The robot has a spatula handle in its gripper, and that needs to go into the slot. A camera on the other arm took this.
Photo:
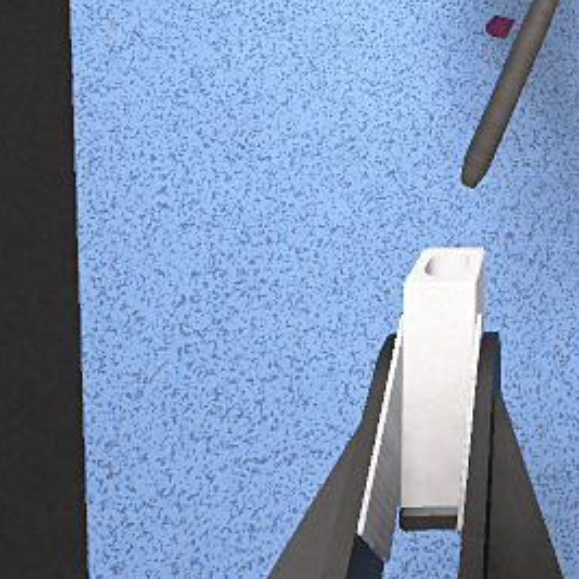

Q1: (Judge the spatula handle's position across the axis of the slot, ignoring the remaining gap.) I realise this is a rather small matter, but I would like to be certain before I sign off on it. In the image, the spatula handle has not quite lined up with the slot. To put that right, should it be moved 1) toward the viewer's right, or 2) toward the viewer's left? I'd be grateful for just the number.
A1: 2
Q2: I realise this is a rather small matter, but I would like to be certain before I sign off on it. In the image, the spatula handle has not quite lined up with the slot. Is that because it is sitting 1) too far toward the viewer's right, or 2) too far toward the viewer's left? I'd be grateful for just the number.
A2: 1
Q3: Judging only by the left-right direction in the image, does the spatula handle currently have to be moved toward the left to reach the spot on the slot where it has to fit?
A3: Yes
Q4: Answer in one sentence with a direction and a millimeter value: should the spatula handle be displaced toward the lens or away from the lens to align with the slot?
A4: It should be displaced 6.3 mm toward the lens.
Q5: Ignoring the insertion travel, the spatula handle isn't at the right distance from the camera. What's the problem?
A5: It's too far from the camera.
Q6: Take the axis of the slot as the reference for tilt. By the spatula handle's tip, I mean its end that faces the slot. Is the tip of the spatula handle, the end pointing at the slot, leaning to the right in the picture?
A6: No
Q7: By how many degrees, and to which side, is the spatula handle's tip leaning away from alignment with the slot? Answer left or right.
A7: 23 degrees, left
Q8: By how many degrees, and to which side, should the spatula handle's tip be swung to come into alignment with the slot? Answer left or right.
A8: 23 degrees, right
